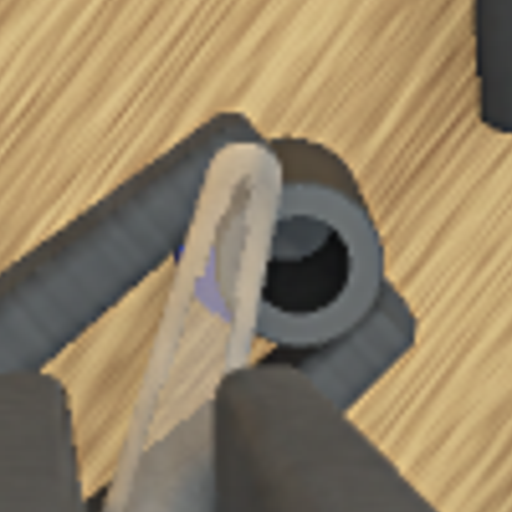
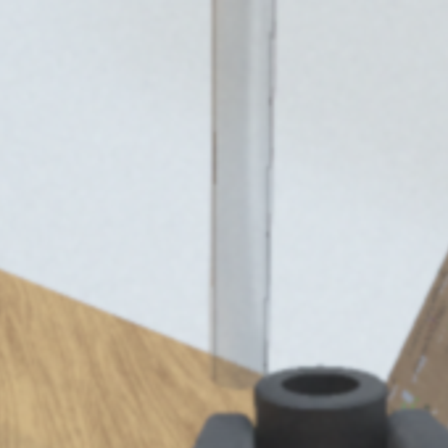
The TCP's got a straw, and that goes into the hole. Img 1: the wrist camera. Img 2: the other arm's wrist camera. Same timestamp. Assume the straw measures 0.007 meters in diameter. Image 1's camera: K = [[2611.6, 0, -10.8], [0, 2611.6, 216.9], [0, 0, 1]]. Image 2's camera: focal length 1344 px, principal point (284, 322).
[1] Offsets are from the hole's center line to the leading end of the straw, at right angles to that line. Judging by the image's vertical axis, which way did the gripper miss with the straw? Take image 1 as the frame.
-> Up
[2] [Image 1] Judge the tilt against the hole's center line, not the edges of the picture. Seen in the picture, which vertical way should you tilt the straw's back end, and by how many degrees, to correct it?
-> Up, 6°
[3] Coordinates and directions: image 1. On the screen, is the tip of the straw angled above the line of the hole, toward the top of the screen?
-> Yes
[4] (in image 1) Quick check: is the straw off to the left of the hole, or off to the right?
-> It's off to the left.
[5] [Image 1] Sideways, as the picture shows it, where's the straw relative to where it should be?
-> Too far left
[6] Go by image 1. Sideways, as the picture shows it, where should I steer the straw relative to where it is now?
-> Further right
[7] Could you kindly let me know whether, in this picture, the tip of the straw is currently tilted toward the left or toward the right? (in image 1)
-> The tip is tilted toward the right.
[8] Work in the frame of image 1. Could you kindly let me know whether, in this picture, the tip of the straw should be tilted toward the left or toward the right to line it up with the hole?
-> The tip should be tilted toward the left.
